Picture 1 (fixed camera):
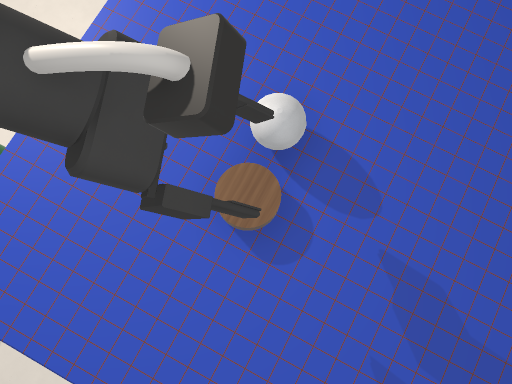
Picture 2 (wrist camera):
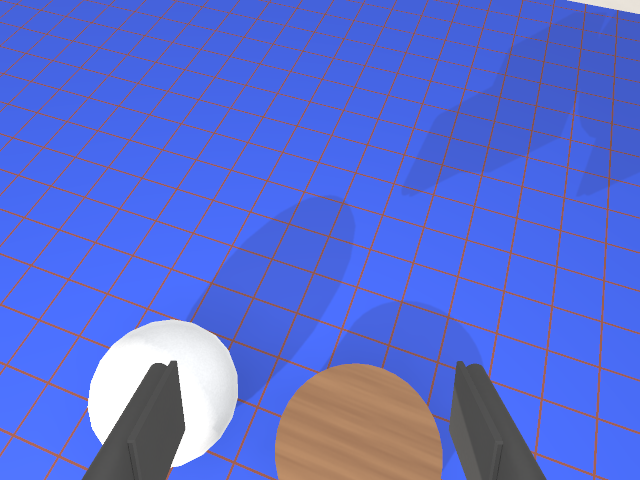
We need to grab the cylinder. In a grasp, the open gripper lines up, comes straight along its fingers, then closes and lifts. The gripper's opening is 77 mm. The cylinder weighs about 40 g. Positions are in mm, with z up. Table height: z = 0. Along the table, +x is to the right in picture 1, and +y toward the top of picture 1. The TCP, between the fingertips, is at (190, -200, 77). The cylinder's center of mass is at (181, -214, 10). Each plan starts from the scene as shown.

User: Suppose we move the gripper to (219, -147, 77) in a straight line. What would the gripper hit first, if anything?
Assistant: Nothing

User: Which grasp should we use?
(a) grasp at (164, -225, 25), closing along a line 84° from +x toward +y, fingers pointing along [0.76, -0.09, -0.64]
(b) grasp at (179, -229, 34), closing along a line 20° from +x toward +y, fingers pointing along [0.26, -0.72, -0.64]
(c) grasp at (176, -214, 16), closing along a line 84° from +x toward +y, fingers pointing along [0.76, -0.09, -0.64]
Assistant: (c)

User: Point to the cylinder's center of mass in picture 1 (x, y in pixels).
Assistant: (248, 196)

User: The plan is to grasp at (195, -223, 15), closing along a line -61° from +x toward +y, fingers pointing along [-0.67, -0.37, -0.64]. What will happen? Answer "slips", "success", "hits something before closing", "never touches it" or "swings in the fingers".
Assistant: hits something before closing

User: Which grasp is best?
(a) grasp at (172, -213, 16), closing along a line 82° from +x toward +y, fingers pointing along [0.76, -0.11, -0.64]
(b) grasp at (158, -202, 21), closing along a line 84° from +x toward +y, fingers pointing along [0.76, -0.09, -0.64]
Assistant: (a)

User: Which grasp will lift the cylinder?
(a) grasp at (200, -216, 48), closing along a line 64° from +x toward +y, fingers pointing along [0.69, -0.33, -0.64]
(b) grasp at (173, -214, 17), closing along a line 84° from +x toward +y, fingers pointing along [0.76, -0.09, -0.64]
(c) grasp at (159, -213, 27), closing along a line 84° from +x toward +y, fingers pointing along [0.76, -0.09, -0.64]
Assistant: (b)

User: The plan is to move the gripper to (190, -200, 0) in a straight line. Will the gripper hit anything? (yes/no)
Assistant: yes

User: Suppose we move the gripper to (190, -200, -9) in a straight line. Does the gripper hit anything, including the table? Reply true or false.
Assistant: true
